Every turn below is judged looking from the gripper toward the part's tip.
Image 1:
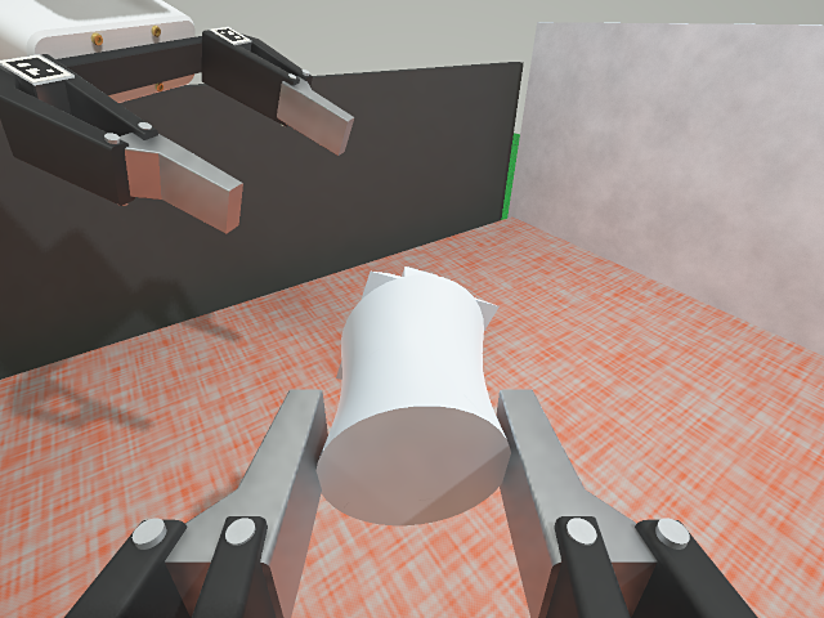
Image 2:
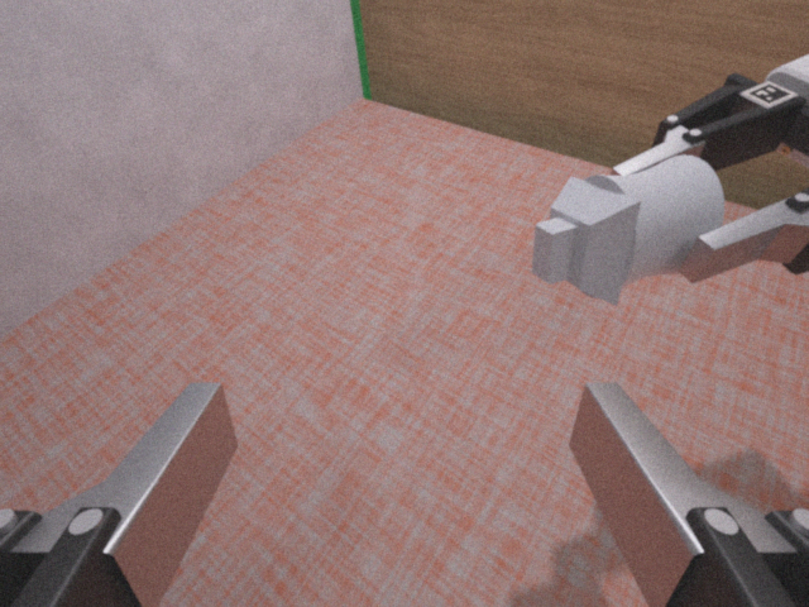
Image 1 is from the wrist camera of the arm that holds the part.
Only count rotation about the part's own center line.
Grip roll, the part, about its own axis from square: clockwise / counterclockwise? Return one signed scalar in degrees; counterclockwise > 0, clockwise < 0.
-18.5
